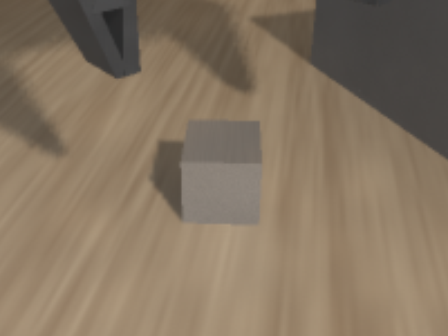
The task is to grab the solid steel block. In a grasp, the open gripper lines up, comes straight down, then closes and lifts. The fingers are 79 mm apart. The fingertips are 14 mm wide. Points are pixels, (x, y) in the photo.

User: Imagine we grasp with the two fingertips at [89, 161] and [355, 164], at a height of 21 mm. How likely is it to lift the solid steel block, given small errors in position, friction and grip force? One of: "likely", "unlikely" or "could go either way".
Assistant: could go either way
